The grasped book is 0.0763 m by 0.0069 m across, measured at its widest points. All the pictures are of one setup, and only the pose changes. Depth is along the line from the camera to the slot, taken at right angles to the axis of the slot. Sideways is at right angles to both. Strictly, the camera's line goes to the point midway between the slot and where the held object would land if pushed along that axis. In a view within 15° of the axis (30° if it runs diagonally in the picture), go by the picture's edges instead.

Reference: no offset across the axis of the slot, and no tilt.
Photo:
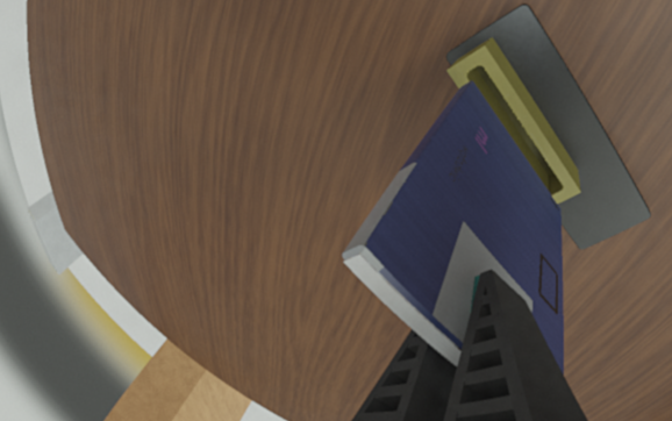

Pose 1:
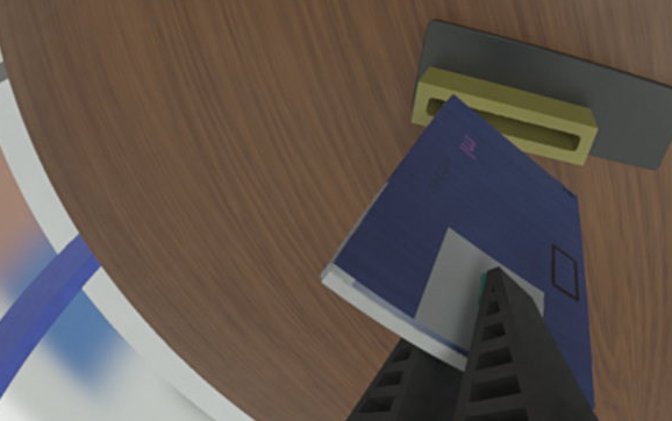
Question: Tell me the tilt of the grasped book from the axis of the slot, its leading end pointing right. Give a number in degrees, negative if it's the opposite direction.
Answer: +4
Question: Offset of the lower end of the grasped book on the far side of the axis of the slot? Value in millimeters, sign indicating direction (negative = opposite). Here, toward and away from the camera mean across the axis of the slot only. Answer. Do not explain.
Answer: +3.2
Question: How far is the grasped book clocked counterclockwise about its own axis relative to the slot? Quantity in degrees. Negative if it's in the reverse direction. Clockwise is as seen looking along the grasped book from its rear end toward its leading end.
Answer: -26
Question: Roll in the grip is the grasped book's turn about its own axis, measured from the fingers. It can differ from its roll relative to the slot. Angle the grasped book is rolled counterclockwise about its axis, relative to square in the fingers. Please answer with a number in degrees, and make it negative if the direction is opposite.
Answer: +16
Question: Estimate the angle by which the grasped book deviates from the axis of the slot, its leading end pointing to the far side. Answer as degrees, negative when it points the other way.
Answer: +3
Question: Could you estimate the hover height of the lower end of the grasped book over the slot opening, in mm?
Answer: 19.8

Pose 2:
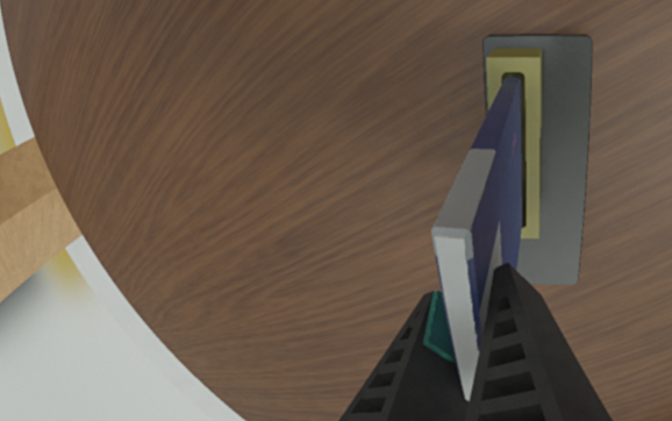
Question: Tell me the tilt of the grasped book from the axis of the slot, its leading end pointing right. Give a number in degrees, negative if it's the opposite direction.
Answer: 0
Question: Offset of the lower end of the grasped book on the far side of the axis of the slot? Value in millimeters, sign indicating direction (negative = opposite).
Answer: +0.5
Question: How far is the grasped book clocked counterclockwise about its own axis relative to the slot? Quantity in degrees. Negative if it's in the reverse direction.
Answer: 0
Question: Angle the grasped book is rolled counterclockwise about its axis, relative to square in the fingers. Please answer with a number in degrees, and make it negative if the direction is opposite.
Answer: -31
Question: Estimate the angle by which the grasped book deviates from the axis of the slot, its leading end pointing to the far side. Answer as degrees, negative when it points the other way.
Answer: 0
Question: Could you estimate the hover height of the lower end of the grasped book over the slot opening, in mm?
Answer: 0.2

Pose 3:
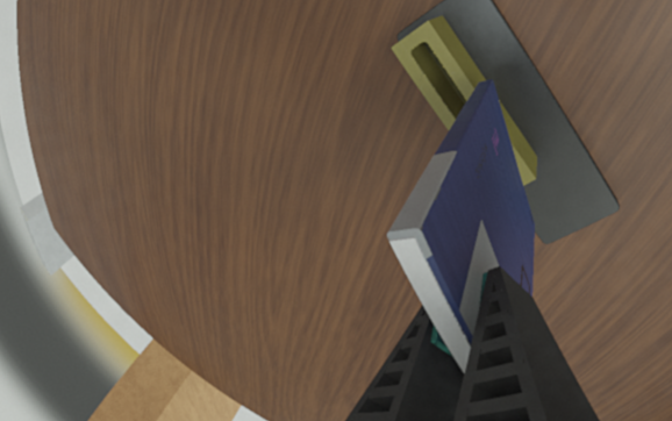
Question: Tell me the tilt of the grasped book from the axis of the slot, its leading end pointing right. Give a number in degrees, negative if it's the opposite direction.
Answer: 0
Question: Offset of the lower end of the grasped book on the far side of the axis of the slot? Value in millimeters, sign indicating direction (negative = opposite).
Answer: +8.6
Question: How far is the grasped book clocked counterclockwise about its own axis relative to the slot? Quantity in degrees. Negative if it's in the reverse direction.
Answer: -18
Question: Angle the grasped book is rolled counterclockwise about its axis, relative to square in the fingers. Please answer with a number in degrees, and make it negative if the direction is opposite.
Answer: -18
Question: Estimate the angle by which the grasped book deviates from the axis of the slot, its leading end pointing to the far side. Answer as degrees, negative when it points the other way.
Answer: +2
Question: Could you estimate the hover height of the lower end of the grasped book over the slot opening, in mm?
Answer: 9.6

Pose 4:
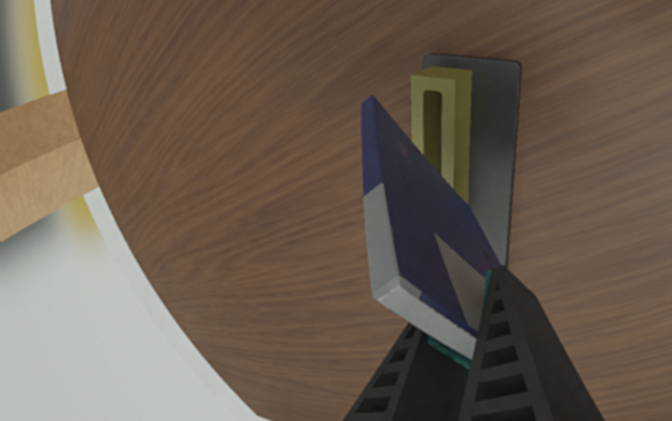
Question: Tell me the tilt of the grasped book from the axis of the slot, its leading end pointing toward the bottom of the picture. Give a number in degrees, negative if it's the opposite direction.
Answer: -25
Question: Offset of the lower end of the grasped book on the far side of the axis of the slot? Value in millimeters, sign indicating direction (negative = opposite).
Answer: -9.0
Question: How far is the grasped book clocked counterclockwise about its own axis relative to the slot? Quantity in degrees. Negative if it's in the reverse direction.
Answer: +36
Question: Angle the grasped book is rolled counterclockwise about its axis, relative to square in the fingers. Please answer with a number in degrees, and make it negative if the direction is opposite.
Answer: -4
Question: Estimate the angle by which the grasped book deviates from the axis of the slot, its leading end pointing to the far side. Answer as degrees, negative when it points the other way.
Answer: +22
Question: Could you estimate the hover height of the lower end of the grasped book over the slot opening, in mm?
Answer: 17.7

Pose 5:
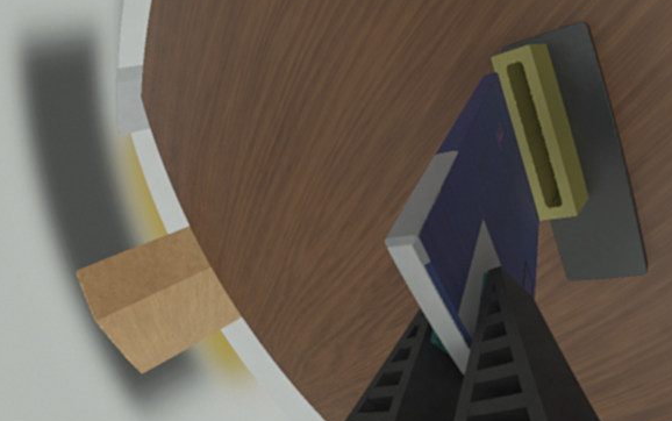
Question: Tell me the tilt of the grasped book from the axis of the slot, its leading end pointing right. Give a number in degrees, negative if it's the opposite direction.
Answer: -19
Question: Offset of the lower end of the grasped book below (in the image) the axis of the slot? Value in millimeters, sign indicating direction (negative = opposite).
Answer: +0.6
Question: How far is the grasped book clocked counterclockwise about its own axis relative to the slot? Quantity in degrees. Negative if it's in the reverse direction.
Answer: -5
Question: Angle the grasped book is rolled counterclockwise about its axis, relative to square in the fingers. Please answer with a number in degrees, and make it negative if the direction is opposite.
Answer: -18
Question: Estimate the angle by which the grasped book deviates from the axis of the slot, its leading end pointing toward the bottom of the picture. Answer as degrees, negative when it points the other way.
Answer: -9
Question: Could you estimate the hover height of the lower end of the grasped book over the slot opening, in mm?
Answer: 26.5
